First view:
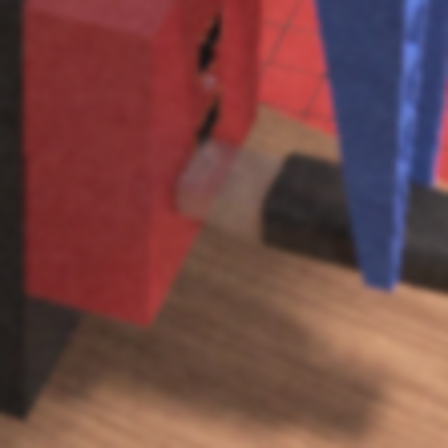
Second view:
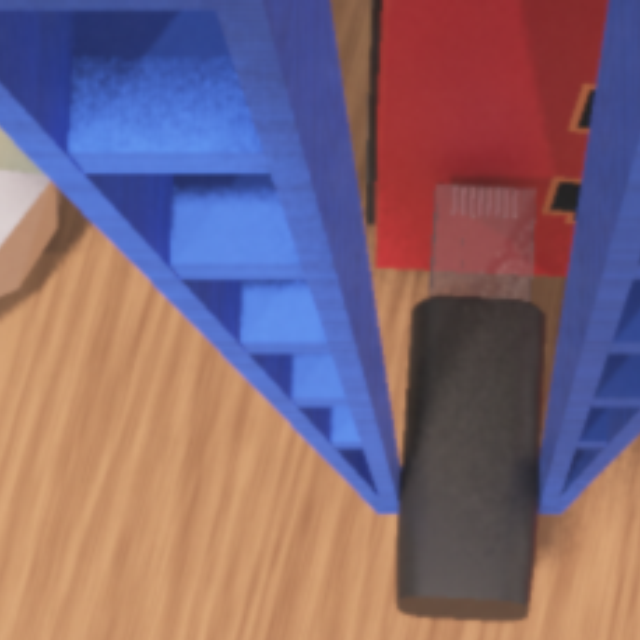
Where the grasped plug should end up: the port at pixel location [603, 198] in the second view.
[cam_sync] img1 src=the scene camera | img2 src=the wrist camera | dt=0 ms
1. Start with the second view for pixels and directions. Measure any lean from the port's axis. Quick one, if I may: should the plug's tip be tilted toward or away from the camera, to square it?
Toward
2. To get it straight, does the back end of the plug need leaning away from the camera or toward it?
Away from the camera
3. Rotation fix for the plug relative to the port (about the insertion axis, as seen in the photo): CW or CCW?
CW
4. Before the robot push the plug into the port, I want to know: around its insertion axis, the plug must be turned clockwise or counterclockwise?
Clockwise
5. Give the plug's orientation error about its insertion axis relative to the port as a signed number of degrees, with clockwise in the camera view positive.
-6°
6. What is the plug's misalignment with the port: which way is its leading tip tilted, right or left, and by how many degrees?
Right, 3 degrees
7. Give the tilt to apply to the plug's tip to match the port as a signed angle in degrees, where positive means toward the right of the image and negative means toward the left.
-3°
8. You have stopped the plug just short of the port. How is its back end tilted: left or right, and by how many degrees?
Left, 3°
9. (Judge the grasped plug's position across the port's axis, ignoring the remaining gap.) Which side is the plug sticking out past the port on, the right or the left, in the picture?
left
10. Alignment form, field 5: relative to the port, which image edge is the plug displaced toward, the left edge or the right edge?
Left edge
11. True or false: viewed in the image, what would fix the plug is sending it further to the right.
True
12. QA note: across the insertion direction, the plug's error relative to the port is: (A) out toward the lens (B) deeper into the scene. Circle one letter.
A
